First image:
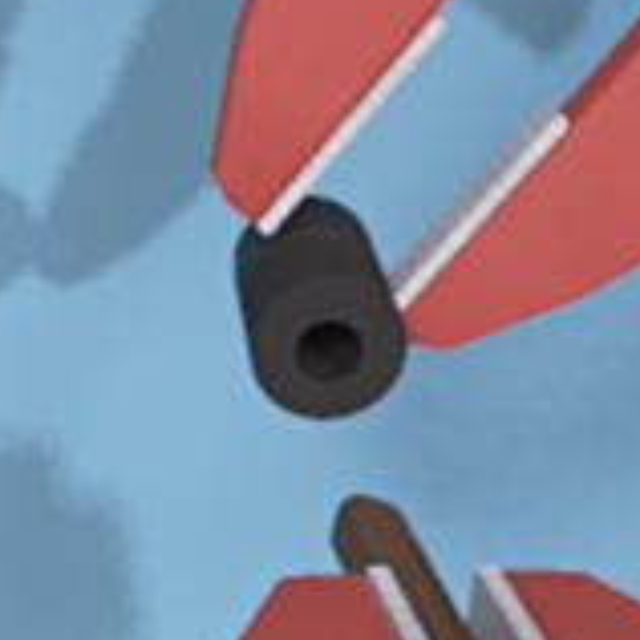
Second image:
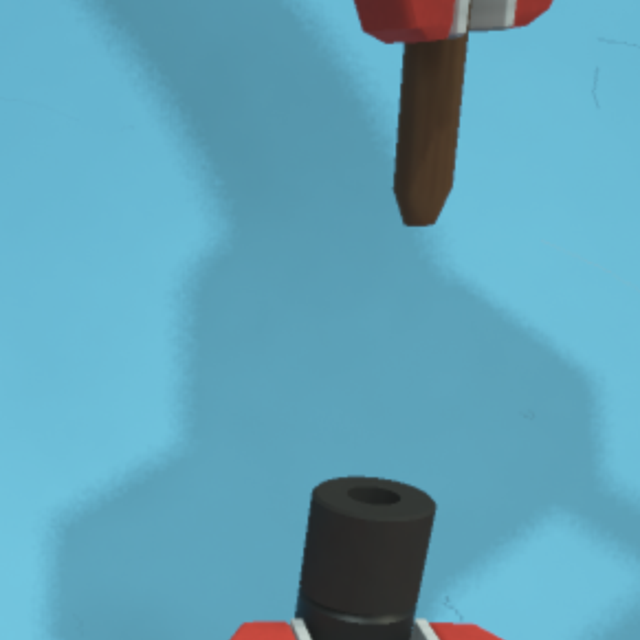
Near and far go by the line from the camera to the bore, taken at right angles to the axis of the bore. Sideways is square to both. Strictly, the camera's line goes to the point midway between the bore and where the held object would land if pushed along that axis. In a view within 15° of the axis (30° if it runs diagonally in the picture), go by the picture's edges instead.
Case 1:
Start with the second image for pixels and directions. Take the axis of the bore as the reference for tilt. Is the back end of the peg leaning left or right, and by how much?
Left, 5°
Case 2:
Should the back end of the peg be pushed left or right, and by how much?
Right, 5°
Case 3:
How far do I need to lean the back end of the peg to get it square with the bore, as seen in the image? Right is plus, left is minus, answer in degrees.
5°
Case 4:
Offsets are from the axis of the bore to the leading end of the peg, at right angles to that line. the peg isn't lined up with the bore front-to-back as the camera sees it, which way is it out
back, away from the camera
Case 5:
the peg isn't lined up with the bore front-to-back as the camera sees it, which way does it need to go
forward, toward the camera
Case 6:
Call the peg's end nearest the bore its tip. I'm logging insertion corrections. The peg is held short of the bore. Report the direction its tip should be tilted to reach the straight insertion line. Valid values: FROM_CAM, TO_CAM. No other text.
TO_CAM
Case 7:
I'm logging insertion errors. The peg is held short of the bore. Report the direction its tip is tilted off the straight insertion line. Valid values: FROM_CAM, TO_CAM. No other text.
FROM_CAM
